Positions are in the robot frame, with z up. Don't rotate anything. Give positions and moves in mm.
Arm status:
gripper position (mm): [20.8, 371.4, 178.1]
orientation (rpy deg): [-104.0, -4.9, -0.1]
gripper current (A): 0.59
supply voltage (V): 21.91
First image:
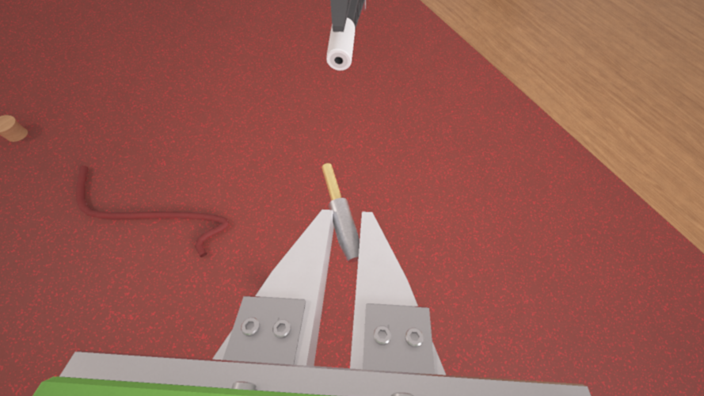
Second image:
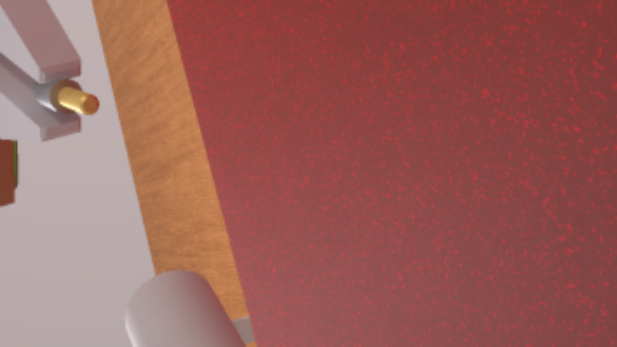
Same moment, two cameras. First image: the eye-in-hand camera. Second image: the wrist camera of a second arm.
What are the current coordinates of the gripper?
[20.8, 371.4, 178.1]
